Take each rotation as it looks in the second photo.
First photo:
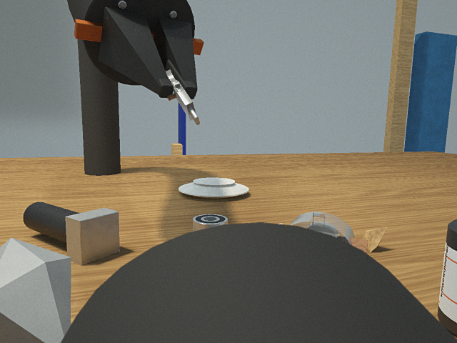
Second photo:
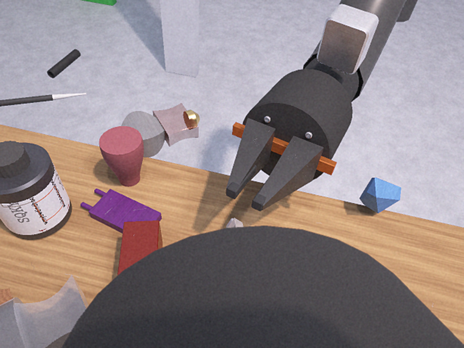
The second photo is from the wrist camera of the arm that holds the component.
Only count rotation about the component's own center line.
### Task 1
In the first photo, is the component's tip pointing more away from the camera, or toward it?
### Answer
Toward
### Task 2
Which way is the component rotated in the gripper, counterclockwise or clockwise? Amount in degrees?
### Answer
31° clockwise
